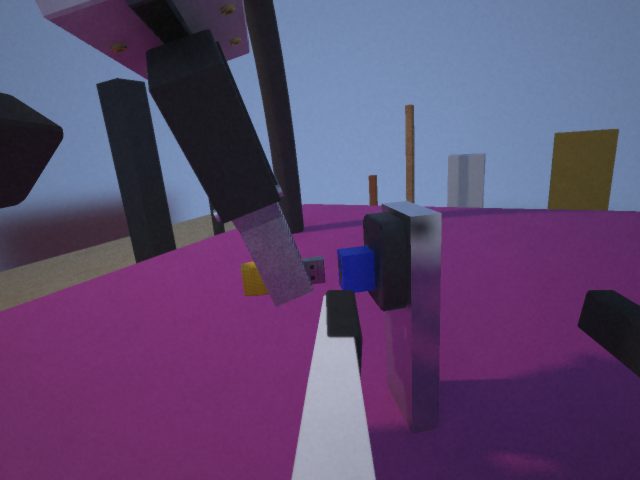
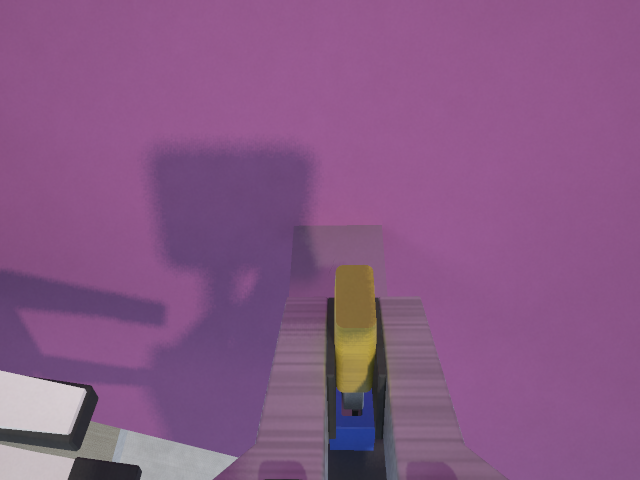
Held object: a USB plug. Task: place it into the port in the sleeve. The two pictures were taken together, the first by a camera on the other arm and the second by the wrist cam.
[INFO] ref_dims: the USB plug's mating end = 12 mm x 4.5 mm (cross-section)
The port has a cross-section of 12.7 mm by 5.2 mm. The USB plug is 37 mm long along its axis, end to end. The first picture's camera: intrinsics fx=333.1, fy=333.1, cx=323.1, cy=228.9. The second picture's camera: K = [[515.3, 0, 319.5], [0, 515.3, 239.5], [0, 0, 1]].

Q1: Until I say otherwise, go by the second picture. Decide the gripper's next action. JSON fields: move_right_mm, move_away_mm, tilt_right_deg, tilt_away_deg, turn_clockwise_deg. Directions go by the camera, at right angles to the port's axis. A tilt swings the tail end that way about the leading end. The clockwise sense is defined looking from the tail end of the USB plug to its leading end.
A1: {"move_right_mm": -0.3, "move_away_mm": 2.1, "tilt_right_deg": 0, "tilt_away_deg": 0, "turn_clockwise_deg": 0}
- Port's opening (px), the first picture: (340, 271)
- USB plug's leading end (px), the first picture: (323, 269)
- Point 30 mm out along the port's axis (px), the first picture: (277, 279)
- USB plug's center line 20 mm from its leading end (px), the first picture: (281, 274)
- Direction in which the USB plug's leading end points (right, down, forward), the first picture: [0.98, -0.11, 0.15]
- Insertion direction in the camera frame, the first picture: [0.98, -0.11, 0.15]
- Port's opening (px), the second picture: (351, 391)
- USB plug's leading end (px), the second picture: (352, 385)
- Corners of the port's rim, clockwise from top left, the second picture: (341, 368), (361, 368), (362, 416), (341, 415)
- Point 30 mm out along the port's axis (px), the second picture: (353, 328)
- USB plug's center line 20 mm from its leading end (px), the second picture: (353, 342)
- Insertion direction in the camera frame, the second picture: [0.04, 0.65, 0.76]
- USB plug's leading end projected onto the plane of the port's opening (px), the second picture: (352, 399)
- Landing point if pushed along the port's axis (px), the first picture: (340, 267)
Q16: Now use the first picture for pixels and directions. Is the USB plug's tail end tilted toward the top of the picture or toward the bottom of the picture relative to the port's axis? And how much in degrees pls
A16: 0°
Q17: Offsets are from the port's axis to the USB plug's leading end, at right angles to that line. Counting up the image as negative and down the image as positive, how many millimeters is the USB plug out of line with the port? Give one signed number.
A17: -2.1 mm
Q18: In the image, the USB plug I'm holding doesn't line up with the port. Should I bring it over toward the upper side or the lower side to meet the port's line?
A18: lower
